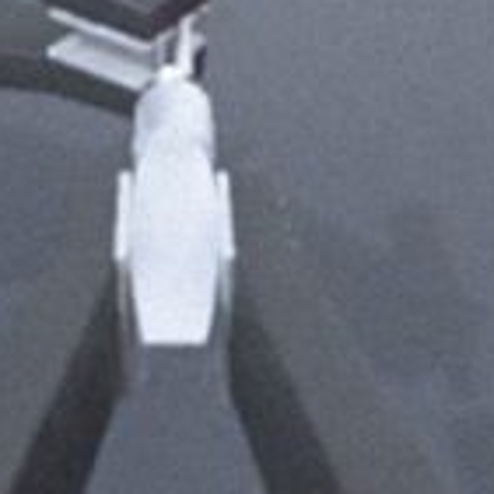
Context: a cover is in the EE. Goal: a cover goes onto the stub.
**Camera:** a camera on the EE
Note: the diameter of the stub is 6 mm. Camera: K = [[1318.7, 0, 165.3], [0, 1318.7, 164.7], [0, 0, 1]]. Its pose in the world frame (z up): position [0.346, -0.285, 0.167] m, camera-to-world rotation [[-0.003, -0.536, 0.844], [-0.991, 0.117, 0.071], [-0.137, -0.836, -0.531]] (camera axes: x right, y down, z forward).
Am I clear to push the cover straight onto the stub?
Yes. It's lined up and straight, so guide it straight on.
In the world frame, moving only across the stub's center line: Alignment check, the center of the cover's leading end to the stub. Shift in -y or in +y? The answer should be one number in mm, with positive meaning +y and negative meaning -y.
0
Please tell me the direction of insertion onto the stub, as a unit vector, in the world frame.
[1.00, 0.00, -0.04]
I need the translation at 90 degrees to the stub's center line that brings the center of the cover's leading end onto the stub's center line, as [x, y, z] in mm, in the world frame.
[0.0, 0.0, 0.0]
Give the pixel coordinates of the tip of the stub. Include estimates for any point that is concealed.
x=173, y=87
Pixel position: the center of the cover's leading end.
x=173, y=112
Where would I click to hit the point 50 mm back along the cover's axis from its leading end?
x=174, y=296
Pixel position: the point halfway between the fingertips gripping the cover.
x=174, y=242
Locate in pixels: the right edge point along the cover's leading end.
x=210, y=112
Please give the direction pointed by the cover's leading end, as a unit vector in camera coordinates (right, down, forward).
[0.00, -0.50, 0.87]
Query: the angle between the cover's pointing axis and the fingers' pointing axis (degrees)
0.0°
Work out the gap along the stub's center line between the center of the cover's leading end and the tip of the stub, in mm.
9 mm
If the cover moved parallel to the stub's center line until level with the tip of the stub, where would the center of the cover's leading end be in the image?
x=173, y=87
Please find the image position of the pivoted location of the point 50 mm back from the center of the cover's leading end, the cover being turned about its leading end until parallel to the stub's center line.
x=174, y=296
